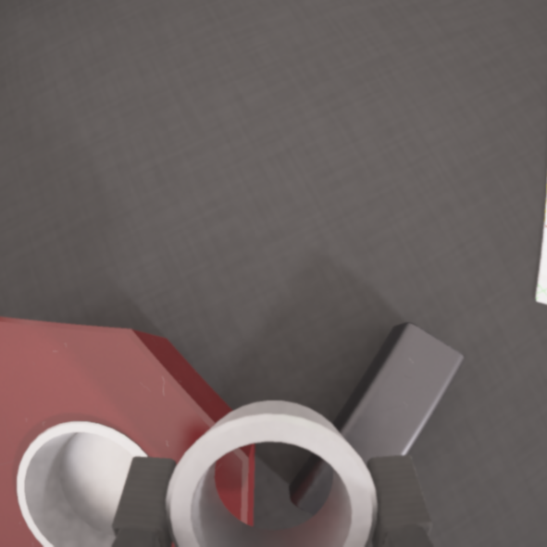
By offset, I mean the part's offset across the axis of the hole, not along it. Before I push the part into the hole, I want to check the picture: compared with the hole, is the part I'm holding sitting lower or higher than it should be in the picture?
higher
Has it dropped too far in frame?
No
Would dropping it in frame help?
Yes
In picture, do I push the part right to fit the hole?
No
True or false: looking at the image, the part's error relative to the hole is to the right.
True
